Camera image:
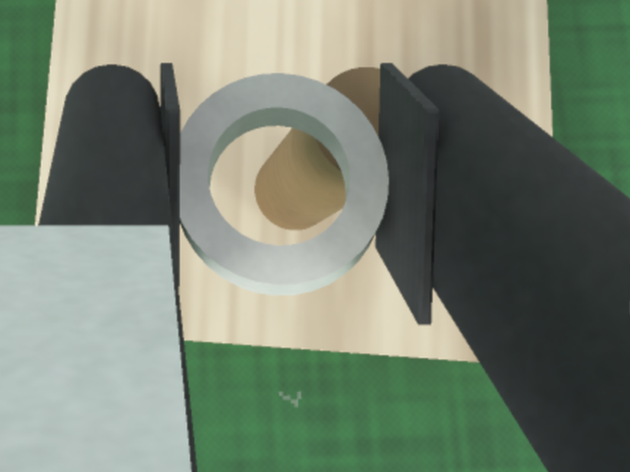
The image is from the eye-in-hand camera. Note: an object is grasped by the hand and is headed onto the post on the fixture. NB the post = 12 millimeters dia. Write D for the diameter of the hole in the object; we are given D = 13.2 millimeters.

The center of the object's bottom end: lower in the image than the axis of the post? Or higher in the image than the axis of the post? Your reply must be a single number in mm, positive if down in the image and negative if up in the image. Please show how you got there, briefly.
Leading end at (277, 190), post at (370, 123)
Gap along the axis ≈ 4.6 mm
Pushed straight on, it lands at (271, 195)
Its miss has a component of 72.9 px down in the image
Scale that way ≈ 9.76 px/mm
Offset = 72.9 / 9.76 = 7.5 mm
So: +7.5
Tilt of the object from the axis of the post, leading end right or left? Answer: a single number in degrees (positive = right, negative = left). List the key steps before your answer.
Leading end at (277, 190)
10 mm back along its center line: (279, 161)
If it were straight, that would be at (290, 177)
The difference has a component of 10.2 px left
At about 11.06 px/mm, that's 10.2 / 11.06 = 0.9 mm
Its back end leans asin(0.9 / 10) = 5° that way, so its leading end points right
So: +5
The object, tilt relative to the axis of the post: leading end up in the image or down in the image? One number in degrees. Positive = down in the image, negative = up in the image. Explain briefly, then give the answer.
Leading end at (277, 190)
10 mm back along its center line: (279, 161)
If it were straight, that would be at (290, 177)
The difference has a component of 16.2 px up in the image
At about 11.15 px/mm, that's 16.2 / 11.15 = 1.5 mm
Its back end leans asin(1.5 / 10) = 9° that way, so its leading end points down in the image
So: +9
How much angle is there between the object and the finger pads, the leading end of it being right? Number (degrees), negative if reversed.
+5
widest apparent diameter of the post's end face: 118 px
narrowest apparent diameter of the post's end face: 110 px
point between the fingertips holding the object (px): (274, 155)
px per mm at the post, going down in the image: 9.6
